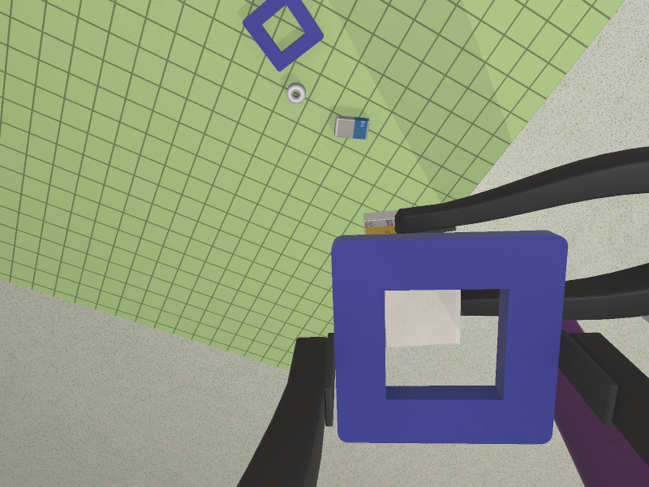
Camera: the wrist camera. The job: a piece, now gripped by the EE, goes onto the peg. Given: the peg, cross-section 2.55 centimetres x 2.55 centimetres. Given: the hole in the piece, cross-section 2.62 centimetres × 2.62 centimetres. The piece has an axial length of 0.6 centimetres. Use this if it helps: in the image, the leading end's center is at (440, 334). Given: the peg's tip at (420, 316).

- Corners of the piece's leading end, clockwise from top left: (332, 235), (556, 229), (540, 428), (338, 426)
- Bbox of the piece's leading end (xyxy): [332, 229, 556, 428]
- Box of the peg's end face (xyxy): [383, 282, 456, 347]
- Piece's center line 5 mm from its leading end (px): (444, 344)
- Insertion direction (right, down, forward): [0.04, -0.40, 0.92]
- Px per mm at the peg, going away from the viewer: 2.8
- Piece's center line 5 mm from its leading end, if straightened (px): (444, 348)
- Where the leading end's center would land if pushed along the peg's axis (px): (419, 274)

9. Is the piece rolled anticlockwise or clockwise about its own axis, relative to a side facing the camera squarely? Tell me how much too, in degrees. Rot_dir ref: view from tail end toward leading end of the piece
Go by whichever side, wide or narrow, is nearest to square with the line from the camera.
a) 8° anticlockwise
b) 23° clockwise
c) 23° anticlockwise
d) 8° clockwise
b

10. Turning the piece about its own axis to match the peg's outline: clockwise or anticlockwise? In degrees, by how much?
Anticlockwise, 3°

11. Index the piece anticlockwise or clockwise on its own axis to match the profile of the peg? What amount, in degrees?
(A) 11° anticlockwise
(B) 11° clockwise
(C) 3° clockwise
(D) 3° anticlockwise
D

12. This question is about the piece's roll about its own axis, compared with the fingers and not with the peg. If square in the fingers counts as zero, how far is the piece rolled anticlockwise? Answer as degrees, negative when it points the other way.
0

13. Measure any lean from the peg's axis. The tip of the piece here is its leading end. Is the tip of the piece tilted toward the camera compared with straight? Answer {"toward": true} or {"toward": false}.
{"toward": false}

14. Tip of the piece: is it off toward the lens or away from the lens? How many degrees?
Away from the lens, 10°

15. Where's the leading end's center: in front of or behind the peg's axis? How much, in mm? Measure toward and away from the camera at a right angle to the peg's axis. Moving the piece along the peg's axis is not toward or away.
In front, 14.2 mm
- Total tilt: 11°
